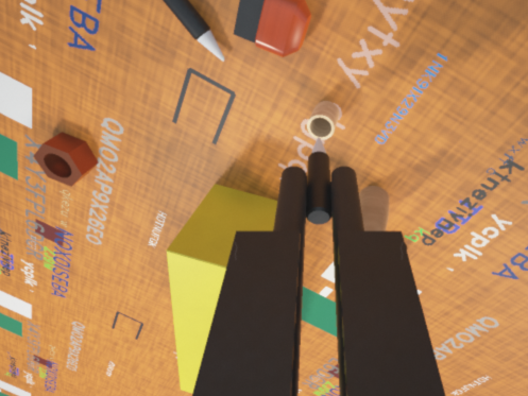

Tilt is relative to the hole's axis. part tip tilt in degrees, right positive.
-12.7
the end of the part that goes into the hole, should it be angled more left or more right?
right
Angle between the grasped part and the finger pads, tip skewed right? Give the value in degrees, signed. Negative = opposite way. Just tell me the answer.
0.0
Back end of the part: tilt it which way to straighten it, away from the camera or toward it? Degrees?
Toward the camera, 2.5°
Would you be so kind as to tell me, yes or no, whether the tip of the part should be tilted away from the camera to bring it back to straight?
Yes
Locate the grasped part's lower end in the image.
(318, 138)
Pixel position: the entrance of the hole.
(320, 127)
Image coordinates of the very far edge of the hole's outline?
(317, 136)
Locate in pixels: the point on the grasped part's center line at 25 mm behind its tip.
(318, 170)
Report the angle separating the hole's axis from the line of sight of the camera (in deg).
30.3 deg
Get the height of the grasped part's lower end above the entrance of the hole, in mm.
8.9 mm
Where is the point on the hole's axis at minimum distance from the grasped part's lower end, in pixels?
(317, 135)
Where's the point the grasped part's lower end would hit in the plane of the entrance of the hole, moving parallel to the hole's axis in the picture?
(322, 130)
